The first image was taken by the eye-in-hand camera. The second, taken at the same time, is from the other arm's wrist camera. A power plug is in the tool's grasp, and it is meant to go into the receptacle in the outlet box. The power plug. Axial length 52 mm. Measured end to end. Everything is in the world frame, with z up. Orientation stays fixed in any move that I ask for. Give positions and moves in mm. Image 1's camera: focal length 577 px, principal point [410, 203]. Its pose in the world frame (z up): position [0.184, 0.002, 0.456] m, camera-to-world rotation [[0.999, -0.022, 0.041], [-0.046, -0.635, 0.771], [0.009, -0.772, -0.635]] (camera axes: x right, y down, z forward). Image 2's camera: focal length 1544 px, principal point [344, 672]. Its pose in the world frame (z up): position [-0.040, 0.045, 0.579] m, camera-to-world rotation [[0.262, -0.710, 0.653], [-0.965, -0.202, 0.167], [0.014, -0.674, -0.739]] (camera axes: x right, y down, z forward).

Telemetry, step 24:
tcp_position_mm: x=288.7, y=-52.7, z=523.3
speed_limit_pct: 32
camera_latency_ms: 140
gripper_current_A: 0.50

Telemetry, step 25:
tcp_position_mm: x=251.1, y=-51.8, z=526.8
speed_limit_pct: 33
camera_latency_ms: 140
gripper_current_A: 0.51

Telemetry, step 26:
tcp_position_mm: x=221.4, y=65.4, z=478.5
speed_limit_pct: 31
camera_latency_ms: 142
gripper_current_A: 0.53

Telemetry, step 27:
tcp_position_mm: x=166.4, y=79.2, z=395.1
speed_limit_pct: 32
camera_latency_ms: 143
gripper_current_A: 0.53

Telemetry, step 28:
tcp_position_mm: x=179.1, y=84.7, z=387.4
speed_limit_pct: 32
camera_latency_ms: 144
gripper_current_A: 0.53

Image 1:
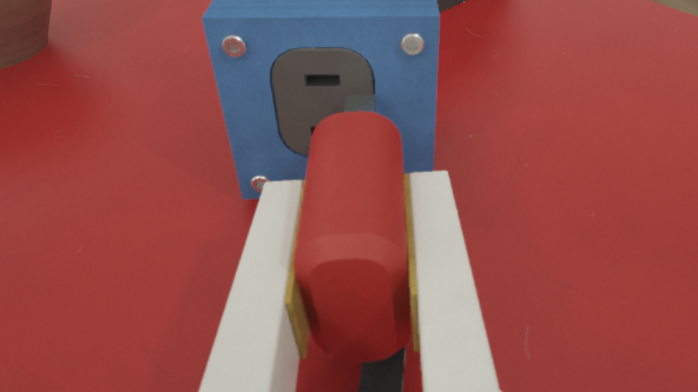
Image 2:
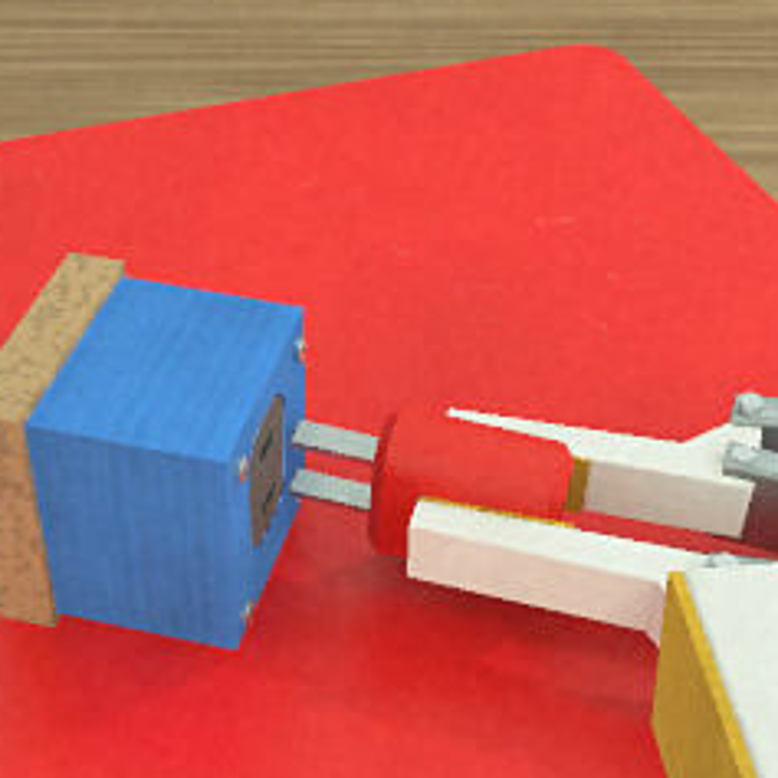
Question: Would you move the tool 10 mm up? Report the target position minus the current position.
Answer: x=0.0, y=0.0, z=10.0

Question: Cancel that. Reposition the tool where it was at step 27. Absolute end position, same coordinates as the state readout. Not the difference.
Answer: x=166.4, y=79.2, z=395.1
